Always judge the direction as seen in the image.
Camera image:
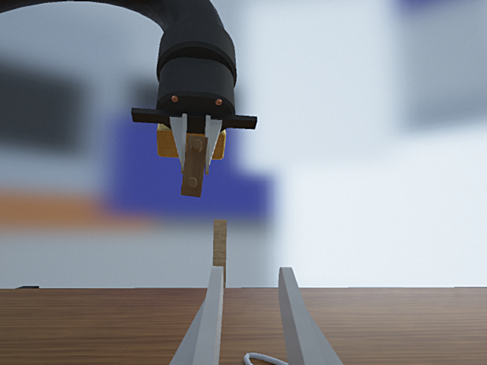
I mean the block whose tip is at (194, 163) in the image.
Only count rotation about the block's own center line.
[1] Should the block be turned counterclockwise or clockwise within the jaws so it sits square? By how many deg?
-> 5 deg counterclockwise

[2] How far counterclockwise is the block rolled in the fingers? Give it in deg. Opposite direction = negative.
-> -5
